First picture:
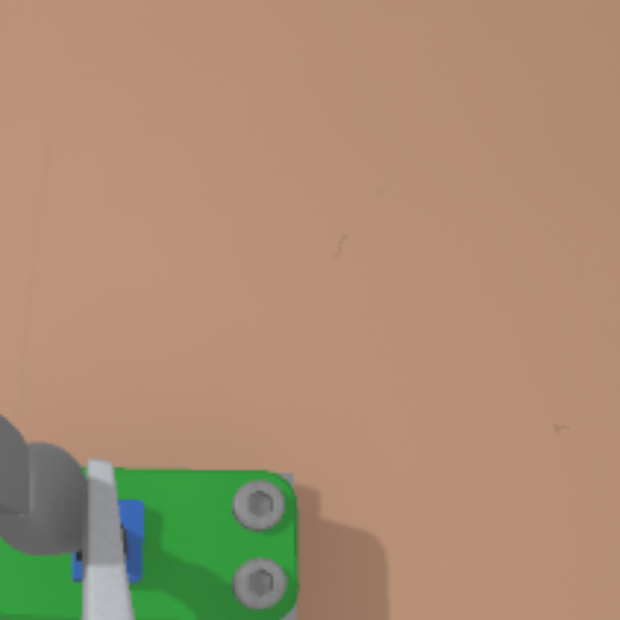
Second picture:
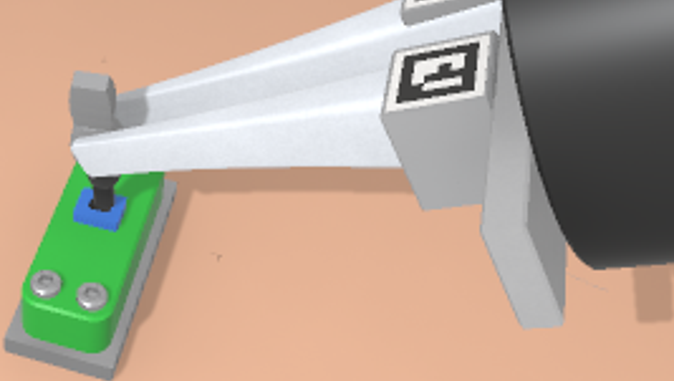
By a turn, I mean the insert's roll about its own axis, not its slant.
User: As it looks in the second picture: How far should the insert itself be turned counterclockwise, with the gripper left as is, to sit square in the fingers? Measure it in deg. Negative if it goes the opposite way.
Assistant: -5
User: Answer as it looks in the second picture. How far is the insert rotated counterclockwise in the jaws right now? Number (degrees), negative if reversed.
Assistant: 5
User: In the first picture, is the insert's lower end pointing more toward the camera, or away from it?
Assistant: Away
